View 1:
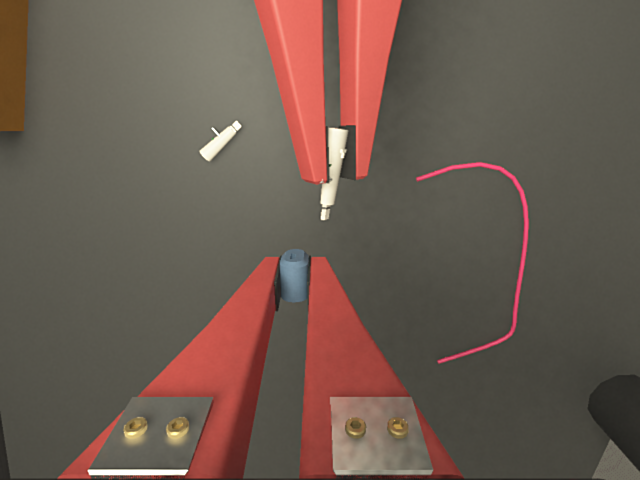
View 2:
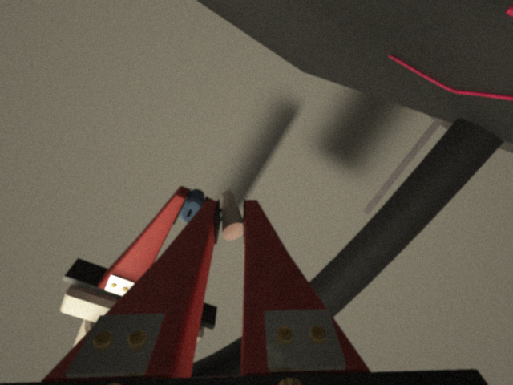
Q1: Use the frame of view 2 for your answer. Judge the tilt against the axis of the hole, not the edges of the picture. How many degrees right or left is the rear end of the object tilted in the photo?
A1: 7° right.
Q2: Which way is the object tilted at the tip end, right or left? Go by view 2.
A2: Left
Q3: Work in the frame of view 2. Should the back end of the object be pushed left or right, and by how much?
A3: Left, 7°
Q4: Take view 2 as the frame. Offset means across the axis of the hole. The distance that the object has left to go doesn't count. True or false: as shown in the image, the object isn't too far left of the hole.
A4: True
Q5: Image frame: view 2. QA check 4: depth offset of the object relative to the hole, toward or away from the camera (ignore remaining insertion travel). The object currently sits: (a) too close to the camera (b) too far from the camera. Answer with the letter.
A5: a
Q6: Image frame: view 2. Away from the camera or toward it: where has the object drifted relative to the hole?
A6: Toward it
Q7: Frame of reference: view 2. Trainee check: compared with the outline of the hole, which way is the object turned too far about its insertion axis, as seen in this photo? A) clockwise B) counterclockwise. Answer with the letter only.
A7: A
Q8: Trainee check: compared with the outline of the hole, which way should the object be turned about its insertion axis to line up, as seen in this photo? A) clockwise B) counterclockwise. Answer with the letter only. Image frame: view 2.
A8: B
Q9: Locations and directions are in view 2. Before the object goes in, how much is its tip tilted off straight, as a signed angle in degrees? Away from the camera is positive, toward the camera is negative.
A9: -2°
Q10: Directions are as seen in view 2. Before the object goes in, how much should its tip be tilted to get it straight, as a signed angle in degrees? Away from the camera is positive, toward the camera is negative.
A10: +2°
